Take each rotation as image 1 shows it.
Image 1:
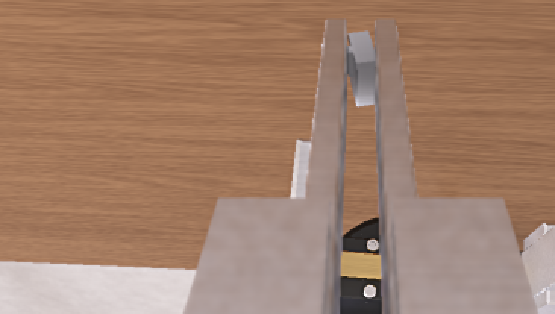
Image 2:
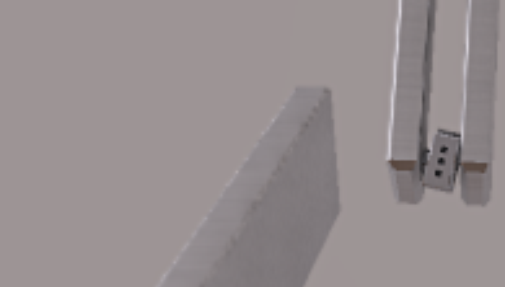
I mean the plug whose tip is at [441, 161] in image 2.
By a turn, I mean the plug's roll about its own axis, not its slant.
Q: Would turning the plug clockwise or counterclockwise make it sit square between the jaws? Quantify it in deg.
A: 11° clockwise
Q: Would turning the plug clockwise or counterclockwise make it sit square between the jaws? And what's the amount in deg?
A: 11° clockwise
